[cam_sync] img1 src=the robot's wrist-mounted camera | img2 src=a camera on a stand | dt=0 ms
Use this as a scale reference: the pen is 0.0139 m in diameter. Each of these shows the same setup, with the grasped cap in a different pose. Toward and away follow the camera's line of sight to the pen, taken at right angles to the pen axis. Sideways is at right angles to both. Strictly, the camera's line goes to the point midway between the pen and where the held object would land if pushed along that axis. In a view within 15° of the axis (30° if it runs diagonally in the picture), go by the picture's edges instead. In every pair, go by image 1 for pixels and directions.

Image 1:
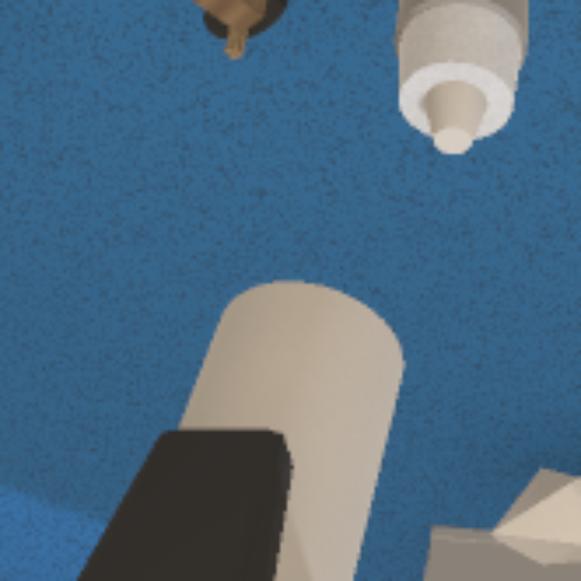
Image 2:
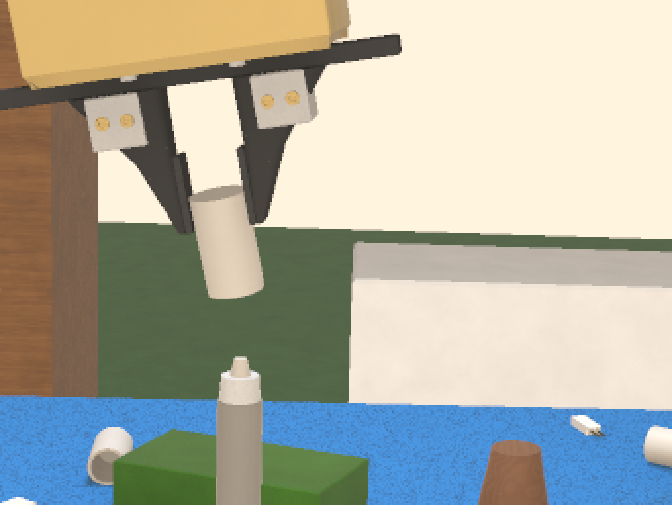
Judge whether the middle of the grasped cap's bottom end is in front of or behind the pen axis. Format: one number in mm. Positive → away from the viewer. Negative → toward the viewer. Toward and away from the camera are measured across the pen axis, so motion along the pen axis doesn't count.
2.7
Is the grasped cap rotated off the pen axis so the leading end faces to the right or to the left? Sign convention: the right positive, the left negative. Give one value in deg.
7
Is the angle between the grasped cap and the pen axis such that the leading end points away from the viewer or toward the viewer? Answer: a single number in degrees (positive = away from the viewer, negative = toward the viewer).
10
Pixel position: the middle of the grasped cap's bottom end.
(310, 349)

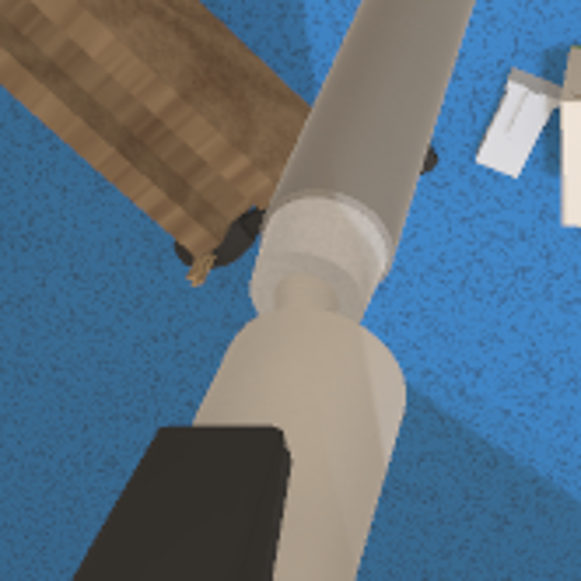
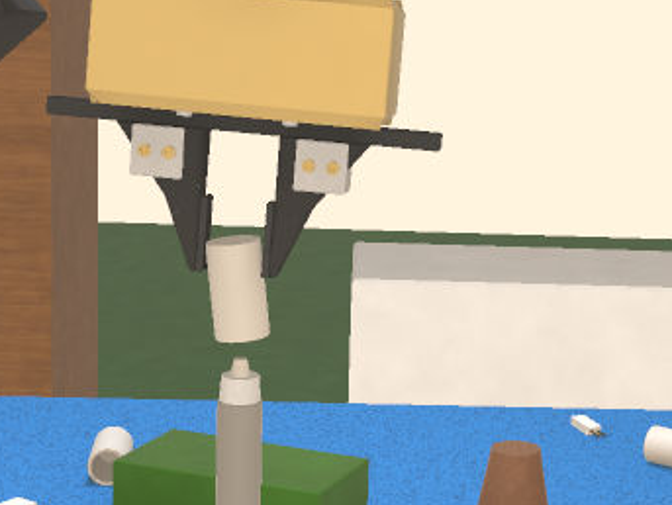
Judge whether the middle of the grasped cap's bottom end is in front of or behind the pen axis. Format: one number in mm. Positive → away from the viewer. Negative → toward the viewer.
-1.5
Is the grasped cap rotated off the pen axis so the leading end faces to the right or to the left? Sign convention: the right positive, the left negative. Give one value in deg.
2
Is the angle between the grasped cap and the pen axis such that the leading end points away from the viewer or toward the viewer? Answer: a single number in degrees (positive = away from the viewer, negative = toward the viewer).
6
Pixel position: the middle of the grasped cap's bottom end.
(315, 382)

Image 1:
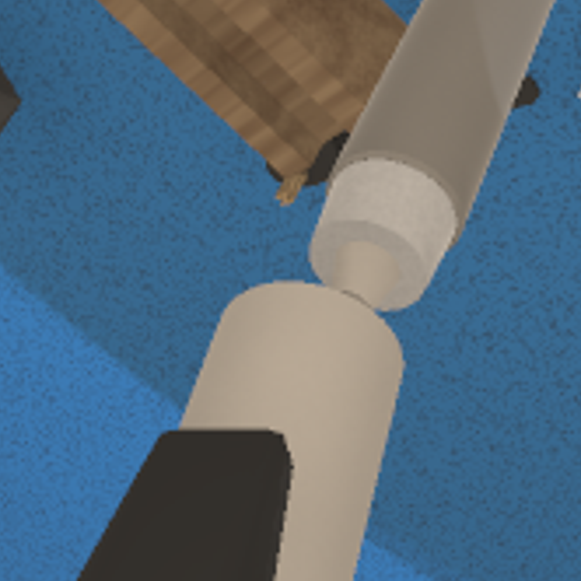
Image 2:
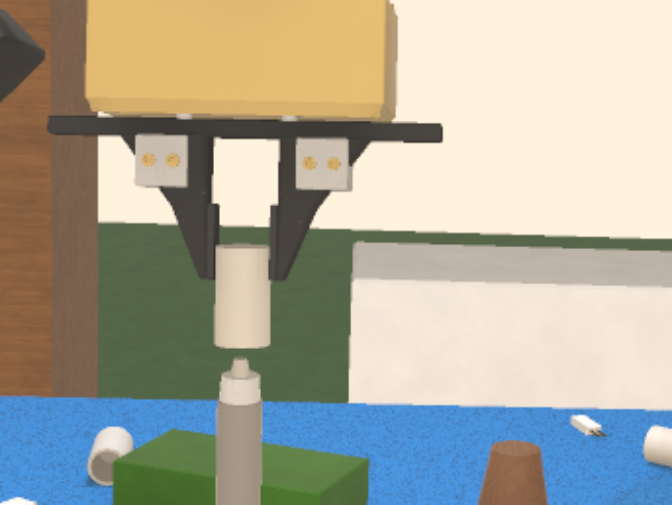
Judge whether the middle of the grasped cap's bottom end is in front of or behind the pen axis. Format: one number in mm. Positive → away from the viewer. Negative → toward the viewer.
1.9
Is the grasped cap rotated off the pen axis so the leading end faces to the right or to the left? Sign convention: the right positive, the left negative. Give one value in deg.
-5
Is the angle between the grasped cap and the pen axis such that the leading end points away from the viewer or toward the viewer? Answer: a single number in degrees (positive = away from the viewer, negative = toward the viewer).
4
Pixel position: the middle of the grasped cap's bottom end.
(310, 349)

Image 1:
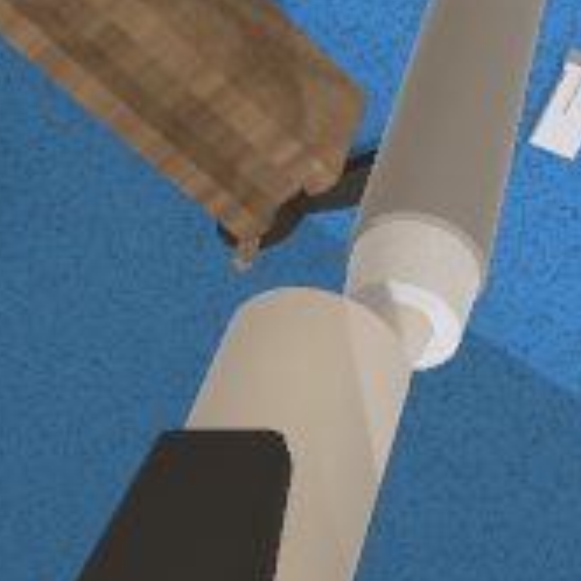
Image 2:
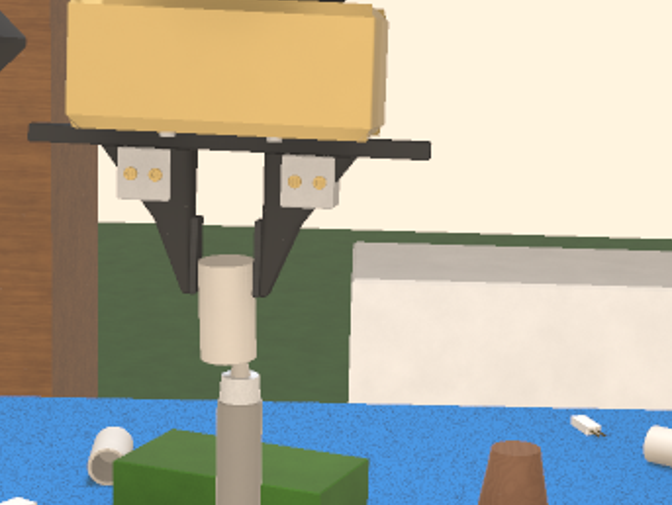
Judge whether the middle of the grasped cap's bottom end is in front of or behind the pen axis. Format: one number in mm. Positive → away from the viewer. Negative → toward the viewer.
-0.9
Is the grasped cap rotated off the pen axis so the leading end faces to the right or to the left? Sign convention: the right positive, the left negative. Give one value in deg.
2
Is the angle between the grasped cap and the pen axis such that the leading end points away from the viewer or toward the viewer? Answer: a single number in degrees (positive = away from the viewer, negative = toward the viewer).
1
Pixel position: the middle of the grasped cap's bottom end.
(318, 357)

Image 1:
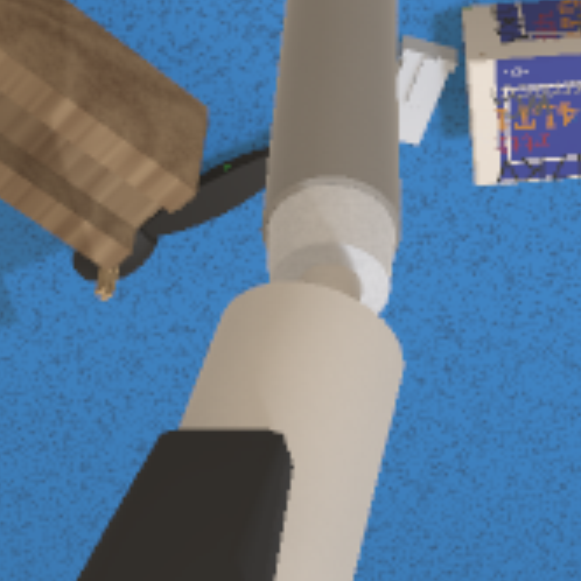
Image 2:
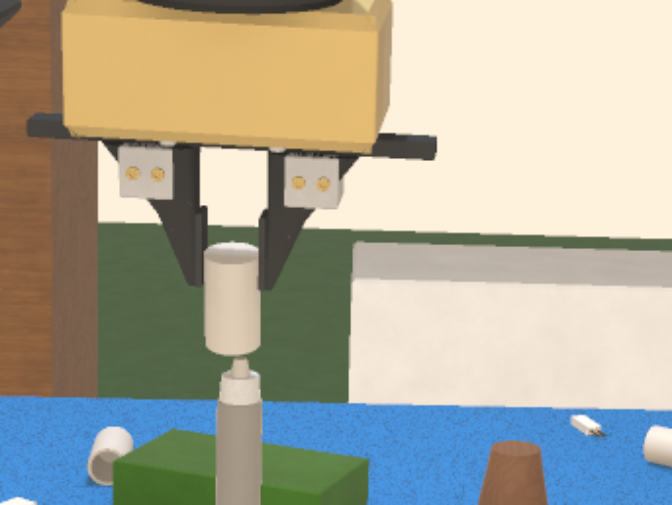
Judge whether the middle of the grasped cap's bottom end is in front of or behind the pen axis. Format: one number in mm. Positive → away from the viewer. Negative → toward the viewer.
-2.1
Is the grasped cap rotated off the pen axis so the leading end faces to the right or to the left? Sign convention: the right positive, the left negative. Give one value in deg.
12
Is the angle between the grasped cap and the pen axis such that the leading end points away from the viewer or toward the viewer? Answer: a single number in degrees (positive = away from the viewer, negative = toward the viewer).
-3
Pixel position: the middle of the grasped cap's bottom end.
(310, 349)

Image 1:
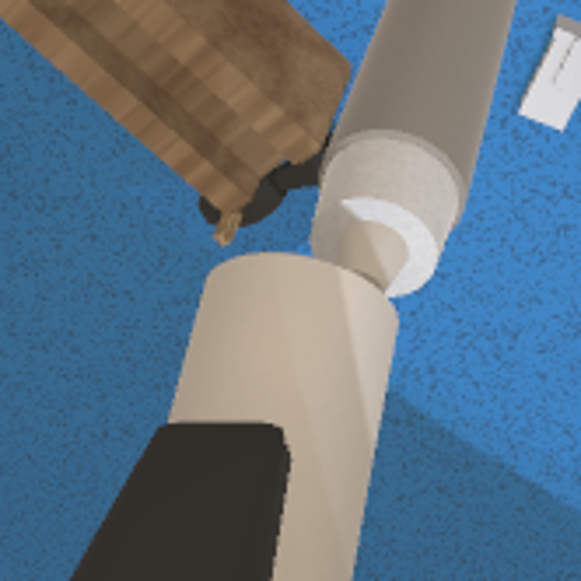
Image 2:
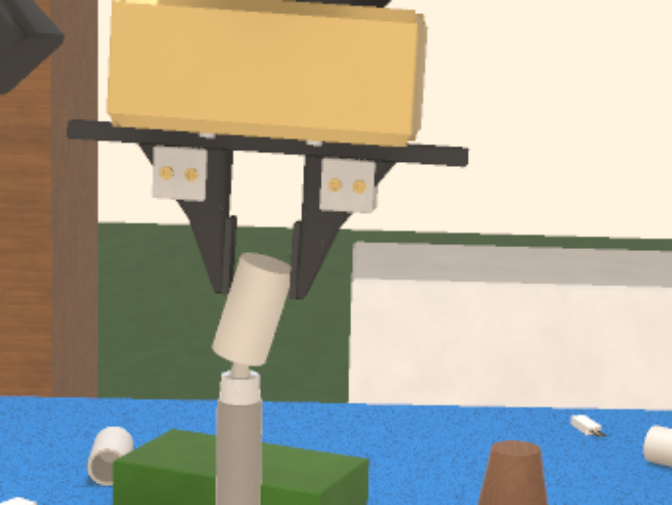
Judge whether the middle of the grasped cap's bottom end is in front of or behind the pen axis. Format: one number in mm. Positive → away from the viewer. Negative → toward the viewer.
1.9
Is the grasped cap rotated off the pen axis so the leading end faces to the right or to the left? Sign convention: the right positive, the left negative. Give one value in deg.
-5
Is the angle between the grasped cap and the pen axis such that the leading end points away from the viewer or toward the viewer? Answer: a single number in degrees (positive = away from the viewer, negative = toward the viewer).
-15
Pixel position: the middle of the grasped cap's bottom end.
(301, 305)
